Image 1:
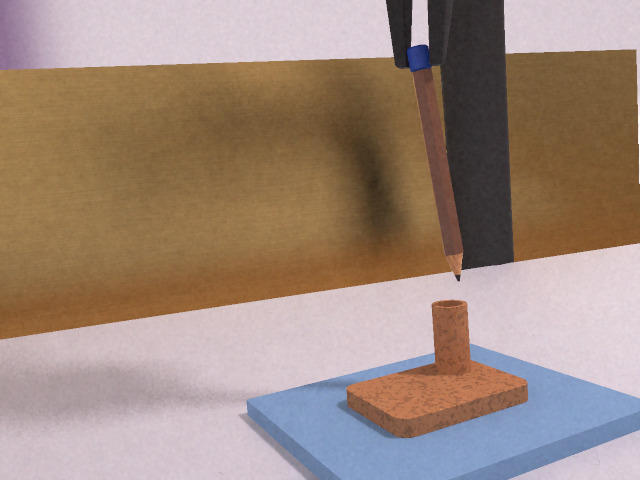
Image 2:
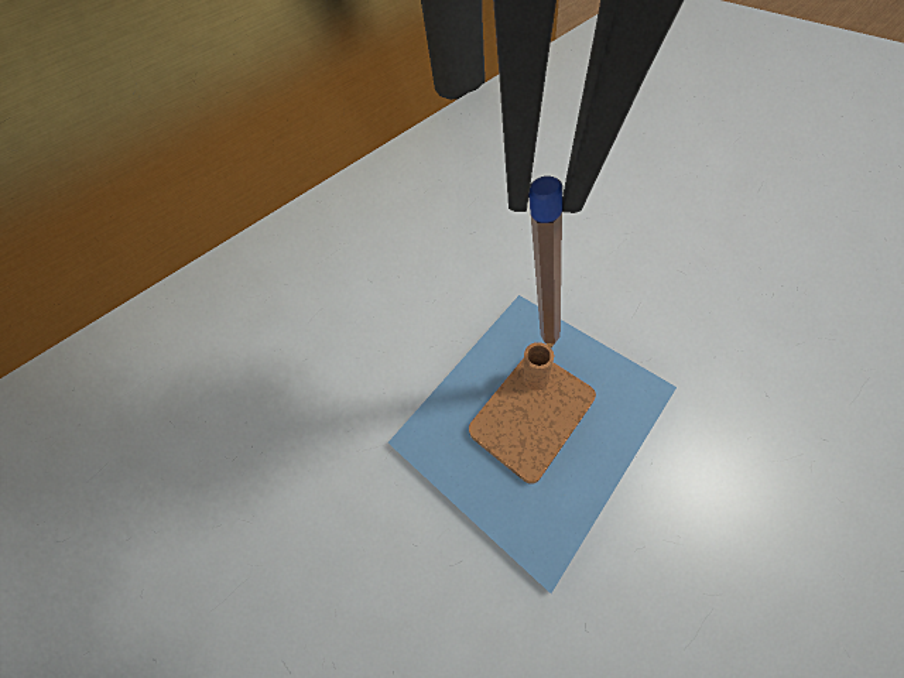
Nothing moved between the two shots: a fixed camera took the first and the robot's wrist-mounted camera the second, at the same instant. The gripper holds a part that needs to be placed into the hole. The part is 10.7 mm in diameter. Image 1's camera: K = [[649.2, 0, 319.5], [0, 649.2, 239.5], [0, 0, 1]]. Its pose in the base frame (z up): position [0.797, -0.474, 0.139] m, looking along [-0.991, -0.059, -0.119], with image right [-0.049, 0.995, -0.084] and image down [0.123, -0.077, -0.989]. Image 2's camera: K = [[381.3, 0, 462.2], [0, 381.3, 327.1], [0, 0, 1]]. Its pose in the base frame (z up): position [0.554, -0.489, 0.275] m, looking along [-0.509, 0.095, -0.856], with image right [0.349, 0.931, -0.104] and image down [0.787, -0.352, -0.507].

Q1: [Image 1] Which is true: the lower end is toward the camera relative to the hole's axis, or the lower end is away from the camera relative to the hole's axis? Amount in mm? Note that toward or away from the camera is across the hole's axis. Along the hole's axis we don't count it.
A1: Toward, 2 mm
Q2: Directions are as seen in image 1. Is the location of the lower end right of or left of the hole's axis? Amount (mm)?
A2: Right, 5 mm
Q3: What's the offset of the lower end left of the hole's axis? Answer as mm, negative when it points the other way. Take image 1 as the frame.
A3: -5
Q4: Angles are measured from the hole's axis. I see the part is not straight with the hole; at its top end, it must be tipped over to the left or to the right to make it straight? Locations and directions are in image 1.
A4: It must be tipped to the right.
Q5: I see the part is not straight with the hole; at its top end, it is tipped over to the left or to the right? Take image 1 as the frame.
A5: It is tipped to the left.
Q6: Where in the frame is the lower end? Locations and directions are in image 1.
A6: x=458, y=281
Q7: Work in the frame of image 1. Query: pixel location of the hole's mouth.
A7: x=449, y=303
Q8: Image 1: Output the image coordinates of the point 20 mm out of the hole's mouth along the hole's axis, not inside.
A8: x=446, y=265
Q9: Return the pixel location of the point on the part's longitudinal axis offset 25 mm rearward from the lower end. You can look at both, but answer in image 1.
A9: x=450, y=233
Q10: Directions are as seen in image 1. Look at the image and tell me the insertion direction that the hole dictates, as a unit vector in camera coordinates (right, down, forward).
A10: [0.08, 0.99, 0.12]
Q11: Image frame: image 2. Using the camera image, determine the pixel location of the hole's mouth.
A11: x=539, y=355
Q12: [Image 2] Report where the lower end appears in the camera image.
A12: x=550, y=347
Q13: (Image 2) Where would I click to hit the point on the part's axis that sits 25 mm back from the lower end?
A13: x=550, y=326
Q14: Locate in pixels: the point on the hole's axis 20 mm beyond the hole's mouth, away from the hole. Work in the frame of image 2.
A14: x=541, y=339
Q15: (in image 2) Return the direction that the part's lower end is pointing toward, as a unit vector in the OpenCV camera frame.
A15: [0.21, 0.48, 0.85]
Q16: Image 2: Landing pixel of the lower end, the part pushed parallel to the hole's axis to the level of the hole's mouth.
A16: x=548, y=356
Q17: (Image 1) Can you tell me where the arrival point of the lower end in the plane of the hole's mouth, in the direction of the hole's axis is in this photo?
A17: x=460, y=304
